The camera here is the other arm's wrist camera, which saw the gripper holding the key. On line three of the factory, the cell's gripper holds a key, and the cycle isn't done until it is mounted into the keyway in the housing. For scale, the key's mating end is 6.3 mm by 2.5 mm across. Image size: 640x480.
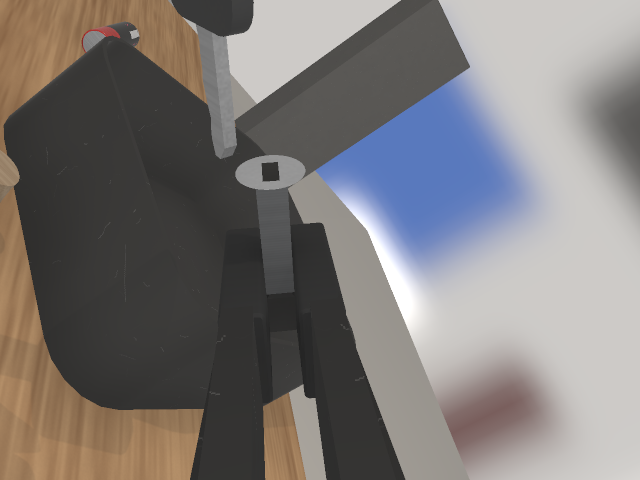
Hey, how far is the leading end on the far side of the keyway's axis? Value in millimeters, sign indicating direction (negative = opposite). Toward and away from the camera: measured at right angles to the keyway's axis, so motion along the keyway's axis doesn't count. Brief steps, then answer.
Leading end at (224, 155), keyway at (270, 171)
Gap along the axis ≈ 0.2 mm
Pushed straight in, it lands at (224, 156)
Its miss has a component of 19.8 px away from the camera
Scale that way ≈ 2.62 px/mm
Offset = 19.8 / 2.62 = 7.6 mm
Answer: +7.6

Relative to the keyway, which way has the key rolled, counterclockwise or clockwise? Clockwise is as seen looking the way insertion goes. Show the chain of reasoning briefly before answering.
Across its leading end, its midline runs from (218, 157) to (230, 153)
Matched to the keyway, that would run from (217, 155) to (230, 154)
So it's rolled about 29° counterclockwise
Answer: counterclockwise
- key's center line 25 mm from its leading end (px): (208, 14)
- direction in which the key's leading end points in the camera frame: [0.00, 0.81, 0.59]
